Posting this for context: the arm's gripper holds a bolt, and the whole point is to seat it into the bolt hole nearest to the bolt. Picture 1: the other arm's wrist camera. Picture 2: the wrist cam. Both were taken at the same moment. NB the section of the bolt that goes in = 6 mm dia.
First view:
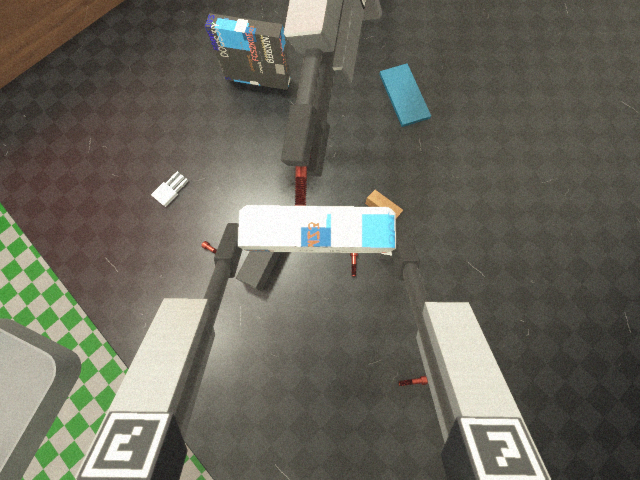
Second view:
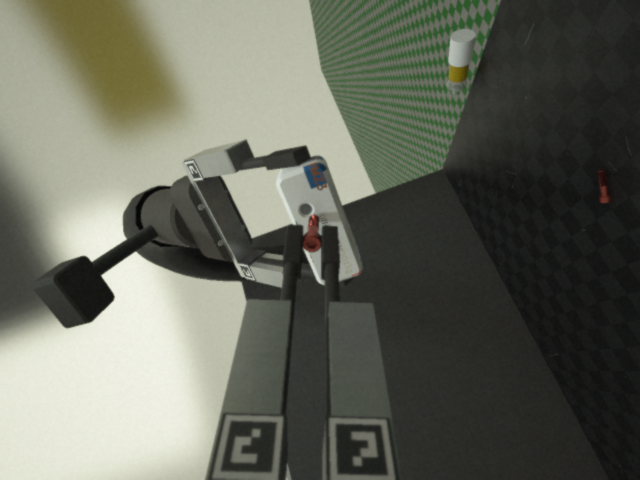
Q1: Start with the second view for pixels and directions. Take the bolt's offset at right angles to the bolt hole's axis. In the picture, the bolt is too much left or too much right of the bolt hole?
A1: Too much right
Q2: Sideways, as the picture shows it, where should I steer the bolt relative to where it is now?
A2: Further left
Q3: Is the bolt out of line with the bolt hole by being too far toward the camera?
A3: No
